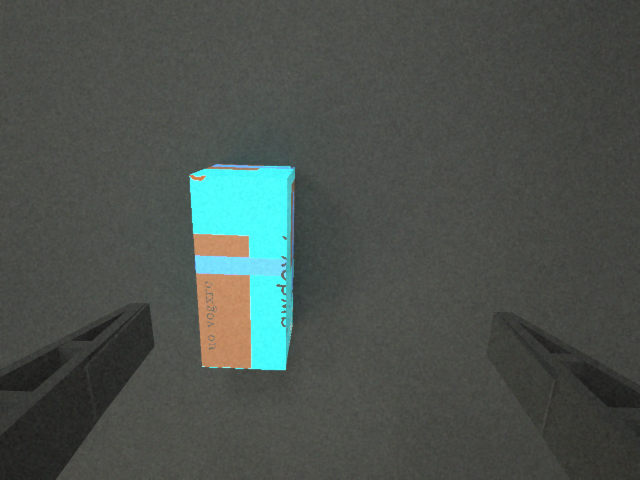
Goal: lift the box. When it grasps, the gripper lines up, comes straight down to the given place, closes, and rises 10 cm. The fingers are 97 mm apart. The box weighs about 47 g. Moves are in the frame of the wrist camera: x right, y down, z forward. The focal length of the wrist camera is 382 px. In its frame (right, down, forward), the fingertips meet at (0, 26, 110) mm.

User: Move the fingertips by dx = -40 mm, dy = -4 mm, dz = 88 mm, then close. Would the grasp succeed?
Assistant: Yes

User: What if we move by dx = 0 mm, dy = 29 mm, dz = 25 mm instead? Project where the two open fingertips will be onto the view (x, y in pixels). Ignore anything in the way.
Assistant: (183, 392) and (458, 400)

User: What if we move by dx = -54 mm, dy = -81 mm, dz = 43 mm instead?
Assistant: (65, 98) and (306, 103)
